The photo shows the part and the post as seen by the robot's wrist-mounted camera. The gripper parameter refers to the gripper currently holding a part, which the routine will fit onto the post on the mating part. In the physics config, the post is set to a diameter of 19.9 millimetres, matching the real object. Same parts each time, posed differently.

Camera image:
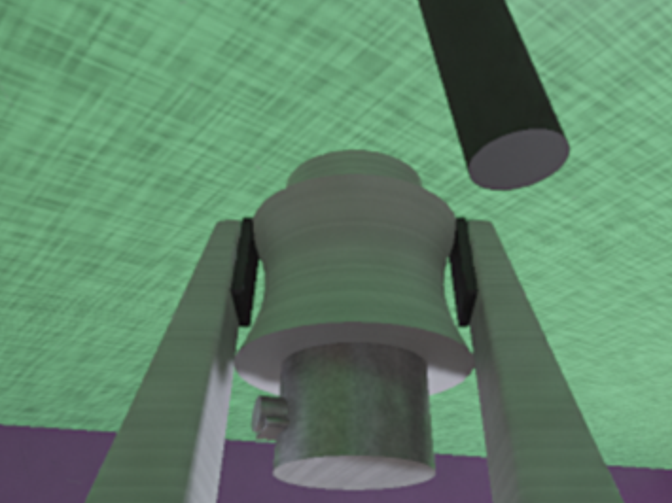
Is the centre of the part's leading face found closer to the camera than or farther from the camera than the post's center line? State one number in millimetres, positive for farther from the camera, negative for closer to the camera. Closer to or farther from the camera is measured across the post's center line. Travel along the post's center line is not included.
-8.0
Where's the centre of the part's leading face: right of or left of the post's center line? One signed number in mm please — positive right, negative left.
-31.3

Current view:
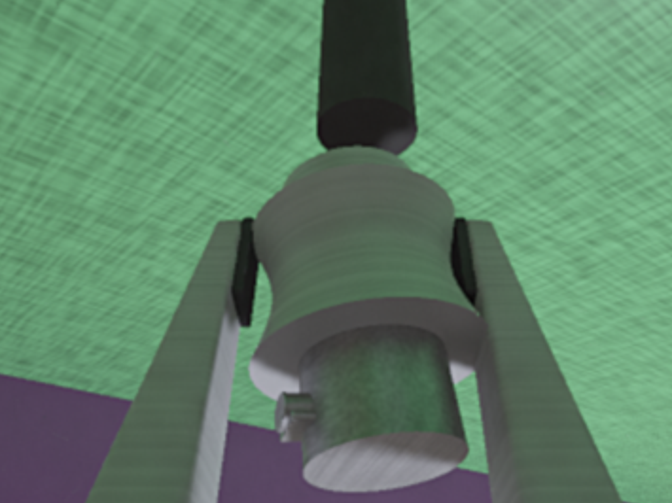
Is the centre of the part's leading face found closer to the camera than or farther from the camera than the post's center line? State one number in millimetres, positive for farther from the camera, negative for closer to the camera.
4.1
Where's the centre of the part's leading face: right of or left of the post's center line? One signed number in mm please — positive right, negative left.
-3.4

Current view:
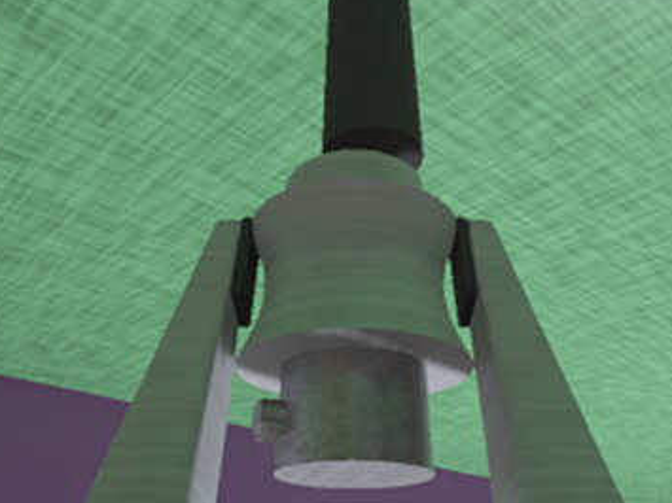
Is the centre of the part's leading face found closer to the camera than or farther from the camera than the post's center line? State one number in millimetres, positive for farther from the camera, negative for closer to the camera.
-0.4
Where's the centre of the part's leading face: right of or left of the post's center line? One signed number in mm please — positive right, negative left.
-3.5

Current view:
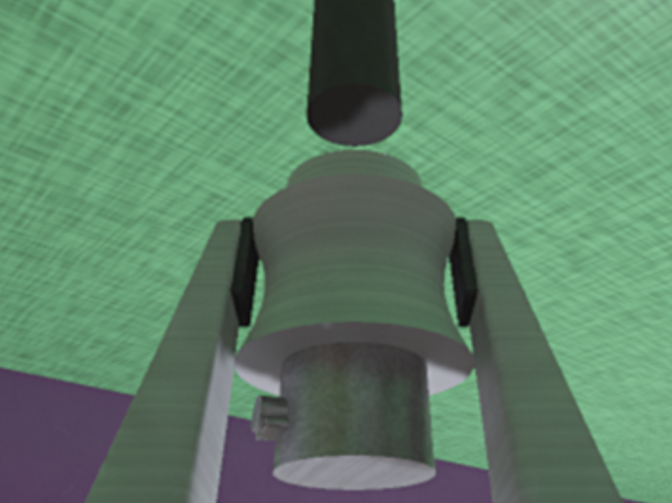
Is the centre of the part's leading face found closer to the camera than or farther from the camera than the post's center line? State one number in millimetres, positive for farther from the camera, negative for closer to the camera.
0.0
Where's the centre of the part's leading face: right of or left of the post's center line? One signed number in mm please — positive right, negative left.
0.0

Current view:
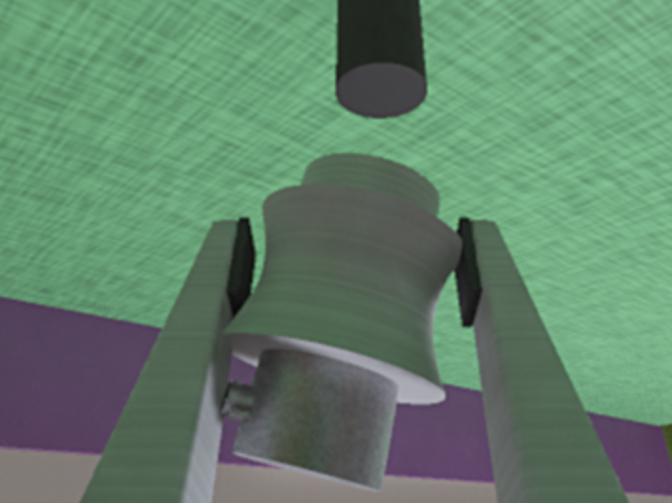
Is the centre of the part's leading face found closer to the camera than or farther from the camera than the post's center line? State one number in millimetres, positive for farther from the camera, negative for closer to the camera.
-4.7
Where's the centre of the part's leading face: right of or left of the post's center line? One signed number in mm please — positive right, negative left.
-2.4

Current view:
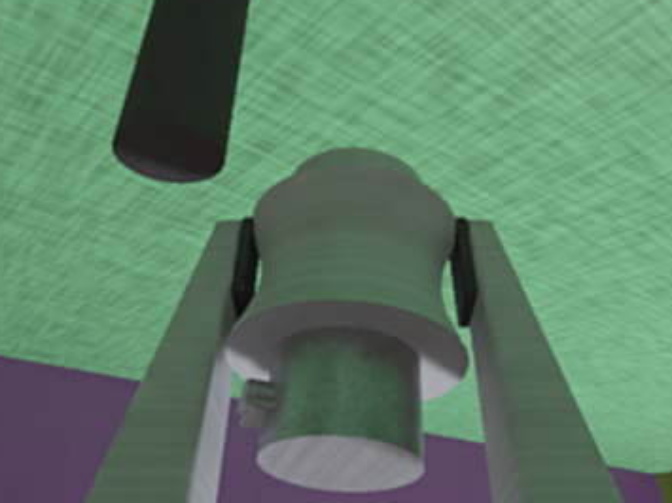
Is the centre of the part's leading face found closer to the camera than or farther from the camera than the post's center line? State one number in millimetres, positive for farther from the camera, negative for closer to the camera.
2.6
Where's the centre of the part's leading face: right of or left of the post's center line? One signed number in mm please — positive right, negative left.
34.3

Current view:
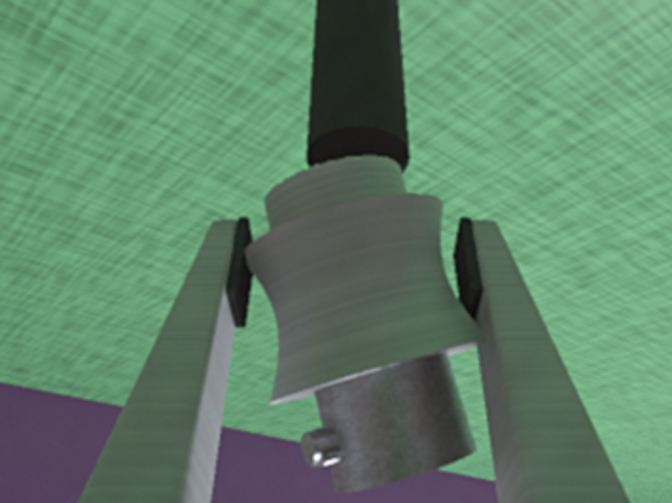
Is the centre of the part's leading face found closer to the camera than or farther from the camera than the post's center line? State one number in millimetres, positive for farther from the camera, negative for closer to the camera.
-0.6
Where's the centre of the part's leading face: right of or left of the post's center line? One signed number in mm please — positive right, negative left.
-4.7

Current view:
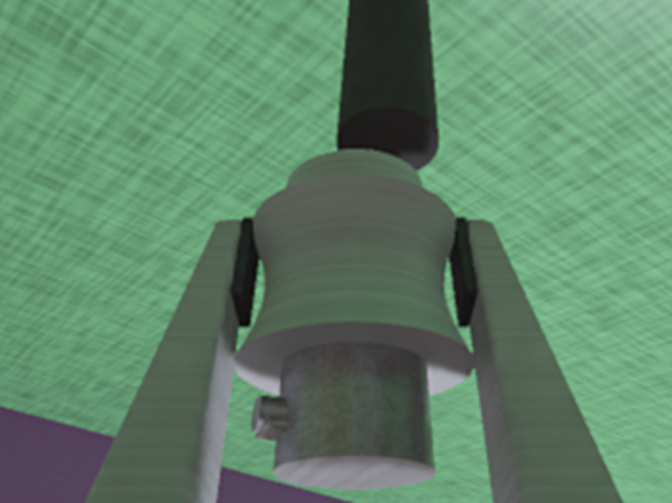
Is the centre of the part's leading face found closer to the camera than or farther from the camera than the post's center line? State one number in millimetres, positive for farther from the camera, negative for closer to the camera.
3.4
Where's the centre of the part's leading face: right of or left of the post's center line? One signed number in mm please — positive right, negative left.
-6.0
